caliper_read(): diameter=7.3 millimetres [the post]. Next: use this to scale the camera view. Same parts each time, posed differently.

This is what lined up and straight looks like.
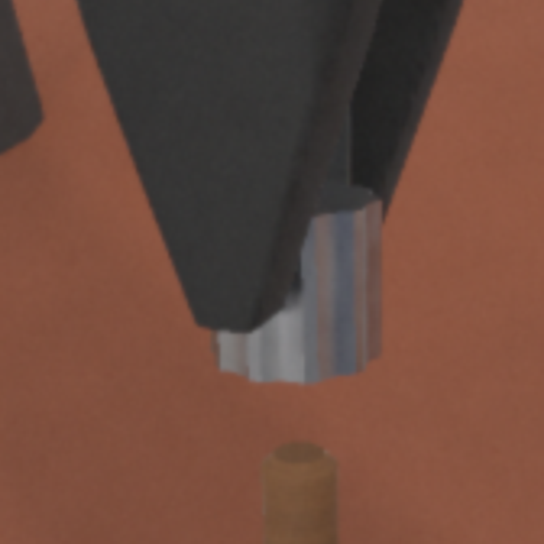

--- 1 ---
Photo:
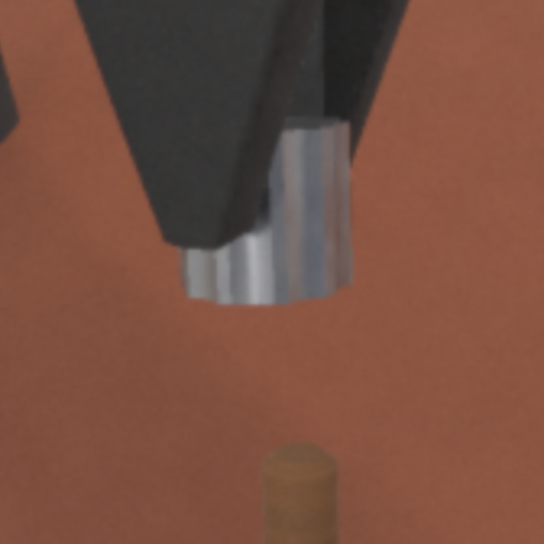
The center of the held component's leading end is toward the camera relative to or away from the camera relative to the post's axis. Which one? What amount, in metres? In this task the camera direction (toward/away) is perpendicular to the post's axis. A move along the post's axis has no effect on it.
away, 0.0010 m
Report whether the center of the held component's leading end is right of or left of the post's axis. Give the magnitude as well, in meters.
left, 0.0025 m
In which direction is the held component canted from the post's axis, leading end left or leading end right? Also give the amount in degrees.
right, 1°
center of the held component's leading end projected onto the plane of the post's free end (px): (272, 448)

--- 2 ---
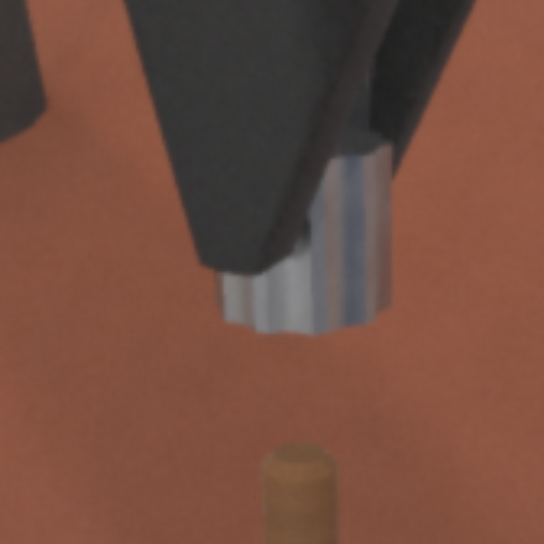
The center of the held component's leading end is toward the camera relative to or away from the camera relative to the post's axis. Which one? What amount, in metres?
toward, 0.0019 m
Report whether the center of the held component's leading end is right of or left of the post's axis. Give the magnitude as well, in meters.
right, 0.0008 m
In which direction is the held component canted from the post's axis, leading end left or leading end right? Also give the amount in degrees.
0°
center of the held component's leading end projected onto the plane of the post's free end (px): (307, 461)

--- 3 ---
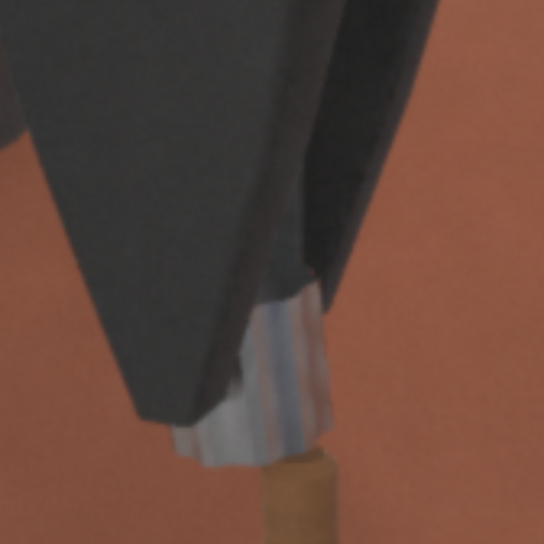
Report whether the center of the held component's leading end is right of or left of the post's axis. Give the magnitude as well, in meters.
left, 0.0044 m
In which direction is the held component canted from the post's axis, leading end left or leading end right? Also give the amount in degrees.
right, 5°
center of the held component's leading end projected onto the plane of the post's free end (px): (251, 452)

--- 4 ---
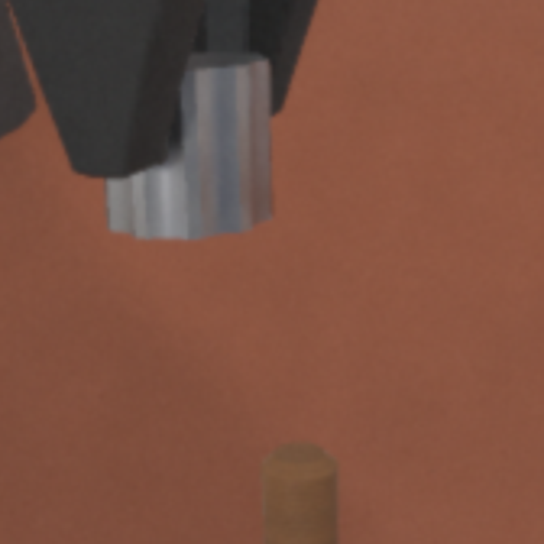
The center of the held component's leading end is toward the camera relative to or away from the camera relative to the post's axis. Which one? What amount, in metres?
away, 0.0047 m
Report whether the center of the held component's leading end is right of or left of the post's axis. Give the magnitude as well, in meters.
left, 0.0094 m
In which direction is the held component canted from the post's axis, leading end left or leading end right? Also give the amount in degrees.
0°
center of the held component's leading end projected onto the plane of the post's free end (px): (201, 436)

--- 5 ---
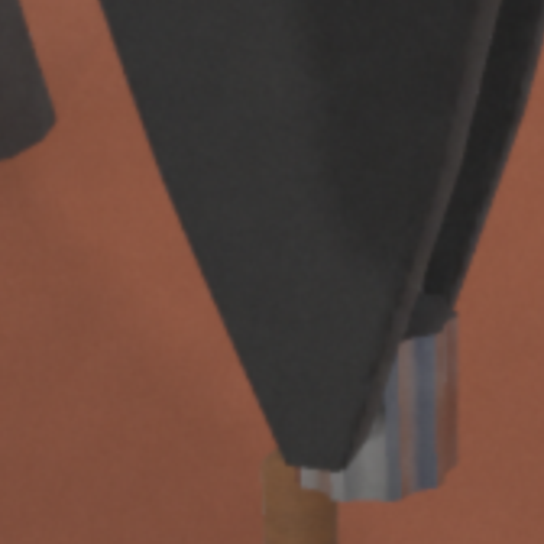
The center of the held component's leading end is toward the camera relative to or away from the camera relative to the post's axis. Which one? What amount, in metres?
toward, 0.0031 m
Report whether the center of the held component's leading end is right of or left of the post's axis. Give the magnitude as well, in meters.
right, 0.0069 m
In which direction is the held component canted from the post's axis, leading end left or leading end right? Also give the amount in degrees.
right, 2°
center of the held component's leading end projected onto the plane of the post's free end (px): (373, 465)

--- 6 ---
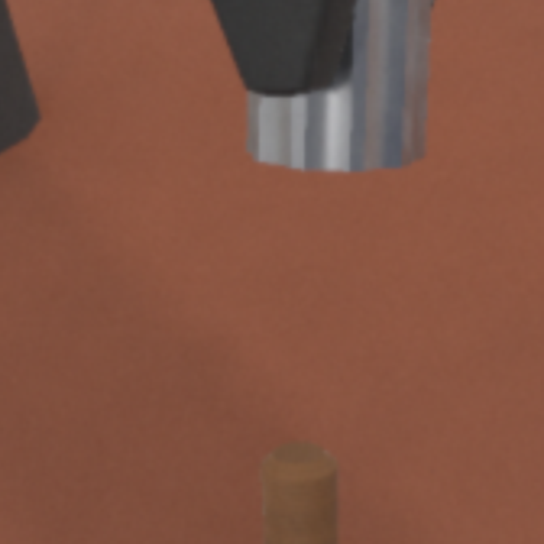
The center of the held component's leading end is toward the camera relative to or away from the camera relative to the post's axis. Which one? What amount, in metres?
away, 0.0008 m
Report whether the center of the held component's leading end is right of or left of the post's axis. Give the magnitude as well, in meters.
right, 0.0038 m
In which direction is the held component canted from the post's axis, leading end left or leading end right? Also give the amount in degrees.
left, 2°
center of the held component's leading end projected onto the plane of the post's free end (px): (339, 448)
